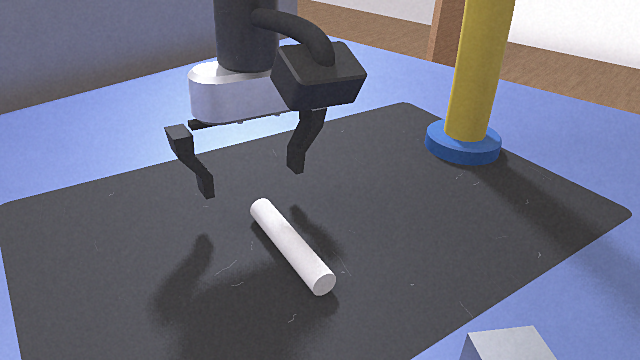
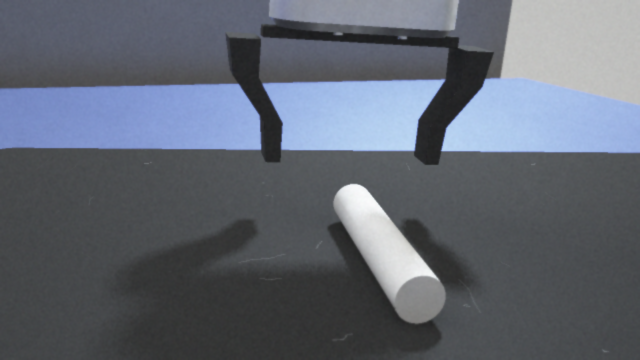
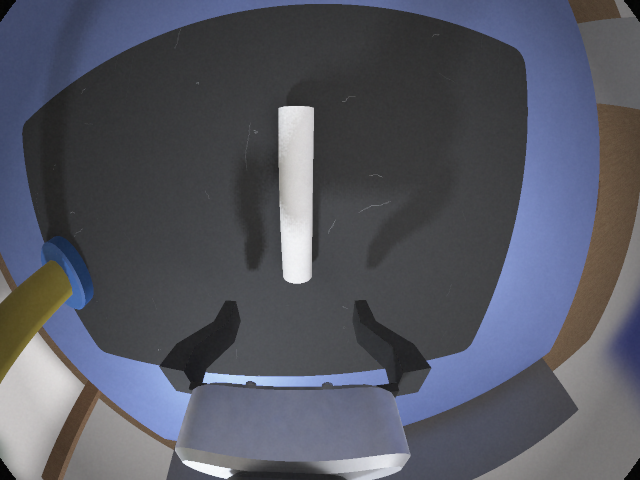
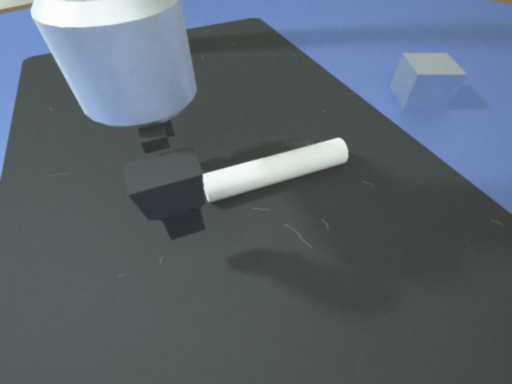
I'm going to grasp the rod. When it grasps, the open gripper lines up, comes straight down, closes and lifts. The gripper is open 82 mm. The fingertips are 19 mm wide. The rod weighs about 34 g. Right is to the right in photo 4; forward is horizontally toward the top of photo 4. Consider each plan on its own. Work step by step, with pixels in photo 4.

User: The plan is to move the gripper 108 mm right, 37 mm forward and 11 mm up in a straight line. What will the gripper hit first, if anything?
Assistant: Path of the gripper's tip: (172, 175) to (329, 126)
Height above the table: 30 mm to 40 mm
Nothing is in the way.
Answer: Nothing

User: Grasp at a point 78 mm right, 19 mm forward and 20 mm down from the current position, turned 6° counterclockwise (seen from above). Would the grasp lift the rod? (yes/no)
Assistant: Open fingertips: (261, 144) and (318, 214)
Their height above the table: 10 mm
Way in: clear.
The fingers overlap it by 11 mm from their tips.
Width at the pads: 21 mm
Once gripped, the pads press on it head-on.
Weight: about 34 g
Center of mass: (276, 168), 3 mm horizontally from the middle of where it's gripped
The pads can hold that.
Answer: yes
